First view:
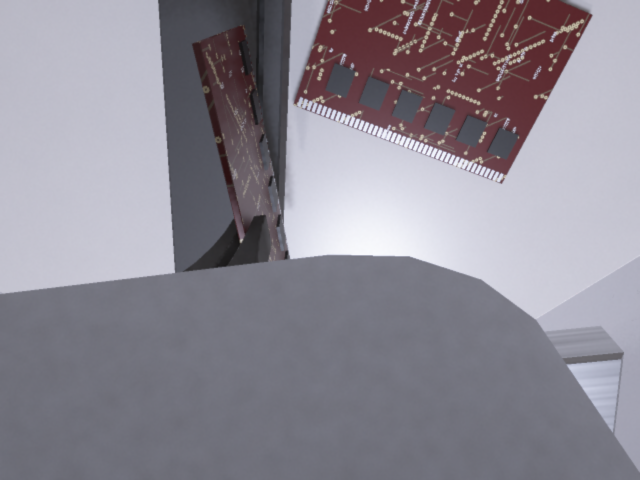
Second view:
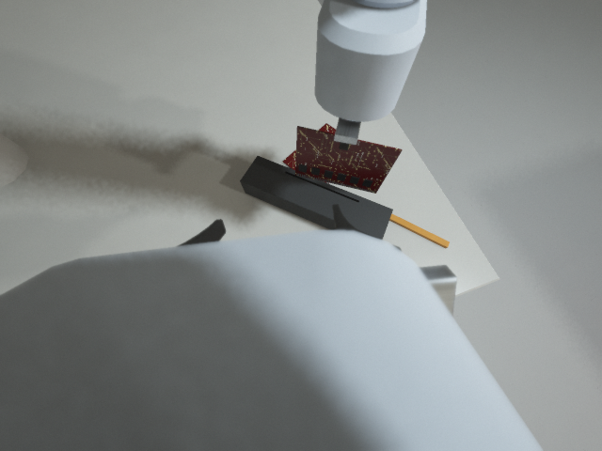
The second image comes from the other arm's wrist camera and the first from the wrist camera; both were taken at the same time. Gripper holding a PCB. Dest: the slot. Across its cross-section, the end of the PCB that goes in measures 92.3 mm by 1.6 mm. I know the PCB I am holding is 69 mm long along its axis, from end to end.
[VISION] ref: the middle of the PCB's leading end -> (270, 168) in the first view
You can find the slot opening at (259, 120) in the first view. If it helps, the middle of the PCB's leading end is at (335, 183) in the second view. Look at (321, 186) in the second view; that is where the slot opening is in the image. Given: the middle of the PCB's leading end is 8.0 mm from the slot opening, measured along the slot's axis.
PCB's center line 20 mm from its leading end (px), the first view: (265, 188)
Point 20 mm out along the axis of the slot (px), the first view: (249, 131)
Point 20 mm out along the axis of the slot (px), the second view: (322, 176)
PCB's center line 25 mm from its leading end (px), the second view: (339, 169)
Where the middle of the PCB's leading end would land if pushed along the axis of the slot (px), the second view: (334, 187)
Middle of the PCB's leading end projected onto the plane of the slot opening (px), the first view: (273, 162)
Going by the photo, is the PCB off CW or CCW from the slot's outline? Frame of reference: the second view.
It's off 12° CCW.
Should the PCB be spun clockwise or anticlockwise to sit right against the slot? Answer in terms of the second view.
clockwise
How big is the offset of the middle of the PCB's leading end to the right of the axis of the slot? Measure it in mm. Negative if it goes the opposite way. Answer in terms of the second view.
+15.6
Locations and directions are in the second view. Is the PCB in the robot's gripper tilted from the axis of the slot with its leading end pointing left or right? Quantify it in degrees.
3 deg left
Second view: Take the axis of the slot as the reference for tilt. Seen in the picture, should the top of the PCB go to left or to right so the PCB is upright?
left
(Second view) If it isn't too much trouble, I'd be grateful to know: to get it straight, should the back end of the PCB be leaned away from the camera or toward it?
Toward
